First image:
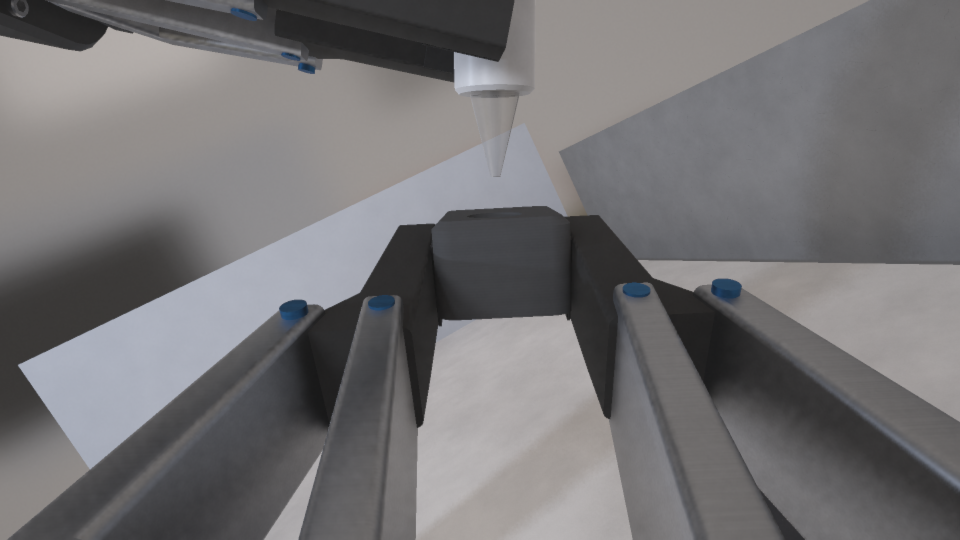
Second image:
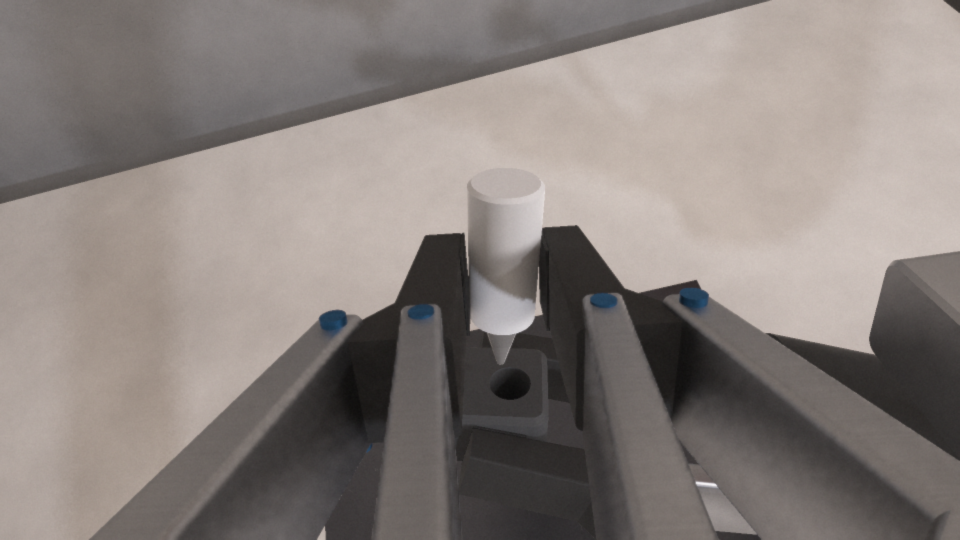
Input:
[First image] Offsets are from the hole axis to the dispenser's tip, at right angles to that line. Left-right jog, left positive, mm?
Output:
1 mm
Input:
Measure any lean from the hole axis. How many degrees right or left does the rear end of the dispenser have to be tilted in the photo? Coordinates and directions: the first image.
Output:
2.2° left.
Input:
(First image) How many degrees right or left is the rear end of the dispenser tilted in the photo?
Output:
2.2° right.
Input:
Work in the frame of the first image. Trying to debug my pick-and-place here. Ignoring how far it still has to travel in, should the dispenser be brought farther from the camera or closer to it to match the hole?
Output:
Closer
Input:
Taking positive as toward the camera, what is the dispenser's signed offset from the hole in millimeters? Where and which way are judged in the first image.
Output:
-3 mm
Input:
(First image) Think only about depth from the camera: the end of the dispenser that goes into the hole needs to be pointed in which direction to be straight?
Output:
Toward the camera
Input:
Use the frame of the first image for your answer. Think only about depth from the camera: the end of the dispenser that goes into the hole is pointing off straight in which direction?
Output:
Away from the camera
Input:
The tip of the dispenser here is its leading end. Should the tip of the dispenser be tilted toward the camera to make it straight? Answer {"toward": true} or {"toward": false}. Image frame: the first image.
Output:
{"toward": true}
